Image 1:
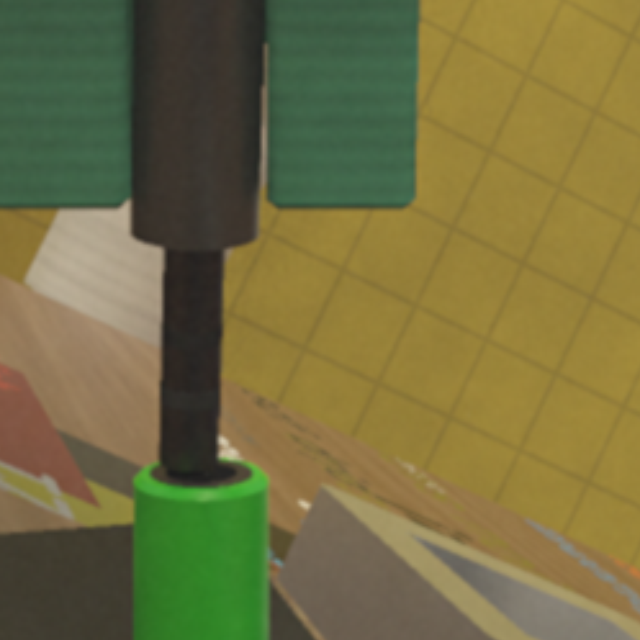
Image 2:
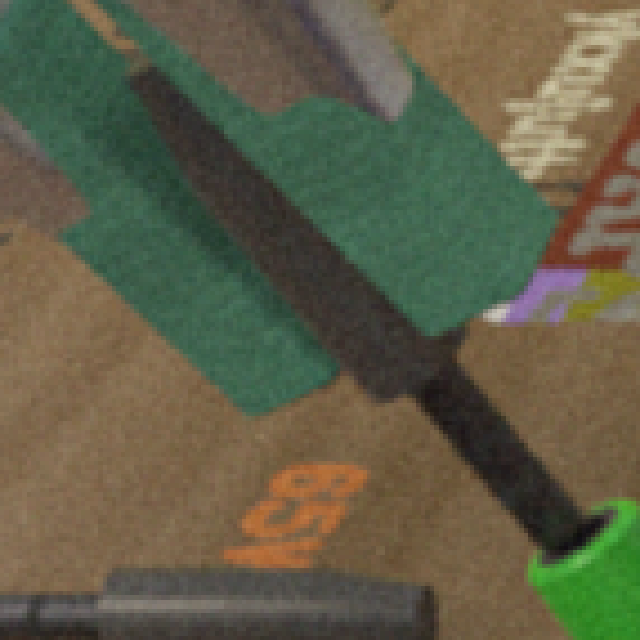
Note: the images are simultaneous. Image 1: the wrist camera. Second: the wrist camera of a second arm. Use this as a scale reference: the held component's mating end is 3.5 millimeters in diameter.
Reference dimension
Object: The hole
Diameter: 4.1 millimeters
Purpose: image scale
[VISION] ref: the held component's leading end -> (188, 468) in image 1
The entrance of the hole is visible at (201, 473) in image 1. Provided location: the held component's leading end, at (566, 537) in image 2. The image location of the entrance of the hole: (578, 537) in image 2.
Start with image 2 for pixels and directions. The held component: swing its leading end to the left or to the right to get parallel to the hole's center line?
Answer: Left
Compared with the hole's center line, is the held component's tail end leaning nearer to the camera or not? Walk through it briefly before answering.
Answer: If it were straight, the held component would be seen about 74° from end-on
It's seen about 69° from end-on
Its tail end leans 74 - 69 = 5° nearer to the camera, so its leading end points further from the camera
=> Yes
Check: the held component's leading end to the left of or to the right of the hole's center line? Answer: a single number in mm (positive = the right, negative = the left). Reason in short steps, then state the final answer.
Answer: Leading end at (566, 537), hole at (578, 537)
Gap along the axis ≈ 0.3 mm
Pushed straight in, it lands at (569, 541)
Its miss has a component of 9.9 px to the left
Scale that way ≈ 16.78 px/mm
Offset = 9.9 / 16.78 = 0.6 mm
=> -0.6
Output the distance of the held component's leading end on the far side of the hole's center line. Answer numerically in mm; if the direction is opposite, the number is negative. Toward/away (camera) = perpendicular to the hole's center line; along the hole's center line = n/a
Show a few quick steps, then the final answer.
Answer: Image 2: leading end at (566, 537), hole at (578, 537)
Image 1: leading end at (188, 468), hole at (201, 473)
Let g be the gap along the axis, d the offset away from image 2's camera, and s the offset to the right in image 2
s ≈ -0.6 mm
In image 2 it looks 0.4 mm out along the axis: 0.96 g + 0.28 d = 0.4
In image 1 it looks -0.7 mm across the axis (right is positive): -0.67 d + 0.74 s = -0.7
Solving: g = 0.3 mm, d = 0.4 mm
=> 0.4
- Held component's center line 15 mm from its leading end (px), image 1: (194, 215)
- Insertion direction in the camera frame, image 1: [-0.01, 1.00, 0.05]
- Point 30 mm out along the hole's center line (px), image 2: (271, 116)
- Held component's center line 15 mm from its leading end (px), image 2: (409, 348)
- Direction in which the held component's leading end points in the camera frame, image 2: [0.54, 0.68, 0.49]
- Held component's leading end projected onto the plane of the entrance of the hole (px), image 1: (188, 473)
